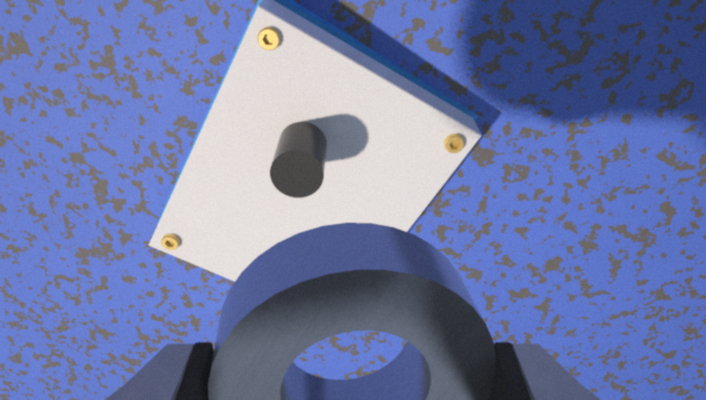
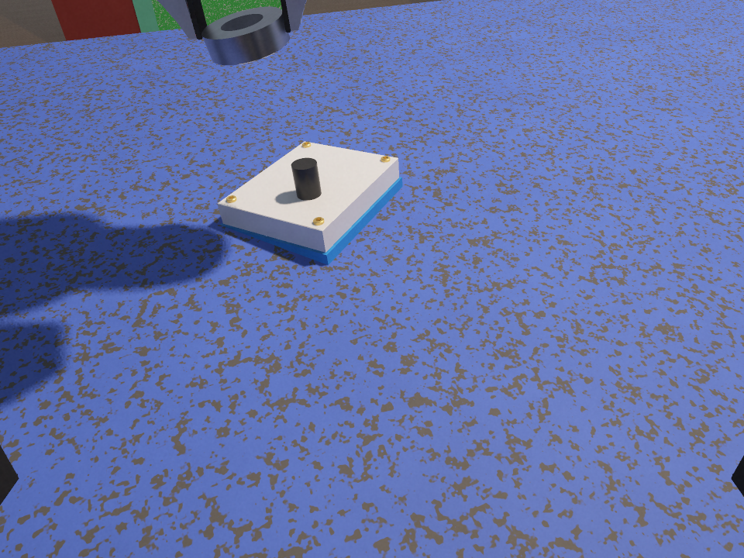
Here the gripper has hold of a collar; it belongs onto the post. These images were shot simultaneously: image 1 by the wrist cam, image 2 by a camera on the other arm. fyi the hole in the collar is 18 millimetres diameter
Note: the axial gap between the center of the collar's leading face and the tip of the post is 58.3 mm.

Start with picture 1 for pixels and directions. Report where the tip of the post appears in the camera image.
[296, 174]

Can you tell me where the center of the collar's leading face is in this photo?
[346, 330]

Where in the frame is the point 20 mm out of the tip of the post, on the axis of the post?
[287, 220]

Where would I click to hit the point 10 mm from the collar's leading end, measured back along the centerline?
[356, 387]

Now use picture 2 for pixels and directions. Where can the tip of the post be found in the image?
[304, 163]

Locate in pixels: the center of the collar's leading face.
[251, 48]

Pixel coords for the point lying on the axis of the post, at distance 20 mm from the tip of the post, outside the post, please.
[297, 125]

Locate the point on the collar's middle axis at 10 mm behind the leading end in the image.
[242, 23]

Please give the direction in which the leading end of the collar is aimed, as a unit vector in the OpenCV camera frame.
[0.19, 0.70, 0.69]

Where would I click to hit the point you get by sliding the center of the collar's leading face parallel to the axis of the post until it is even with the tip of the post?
[277, 172]

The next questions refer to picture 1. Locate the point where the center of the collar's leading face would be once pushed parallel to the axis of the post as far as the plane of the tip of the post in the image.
[349, 147]

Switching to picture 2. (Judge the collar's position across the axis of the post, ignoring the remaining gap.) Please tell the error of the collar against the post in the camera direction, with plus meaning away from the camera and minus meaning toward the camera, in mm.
-5 mm

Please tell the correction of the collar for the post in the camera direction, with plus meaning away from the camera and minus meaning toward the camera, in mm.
+5 mm

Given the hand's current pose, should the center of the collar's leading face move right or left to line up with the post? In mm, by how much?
right, 14 mm

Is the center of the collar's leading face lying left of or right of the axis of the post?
left

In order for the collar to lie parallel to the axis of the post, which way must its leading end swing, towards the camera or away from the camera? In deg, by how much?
towards, 4°

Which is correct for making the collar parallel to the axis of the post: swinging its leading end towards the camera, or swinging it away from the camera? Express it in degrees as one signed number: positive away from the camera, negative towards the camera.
-4
